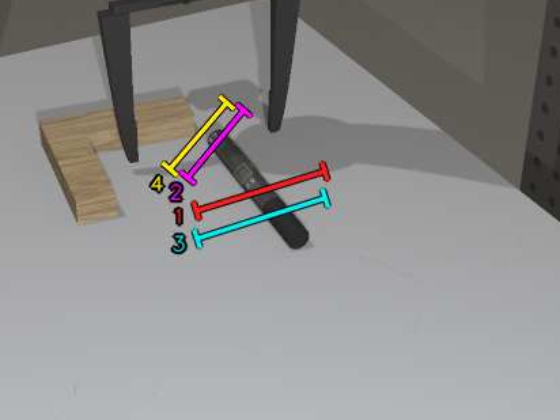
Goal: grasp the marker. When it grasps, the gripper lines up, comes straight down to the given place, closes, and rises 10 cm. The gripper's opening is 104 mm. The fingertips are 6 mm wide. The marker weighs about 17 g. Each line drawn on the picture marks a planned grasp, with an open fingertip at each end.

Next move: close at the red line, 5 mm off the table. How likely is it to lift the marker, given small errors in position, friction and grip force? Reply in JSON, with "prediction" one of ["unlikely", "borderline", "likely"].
{"prediction": "likely"}
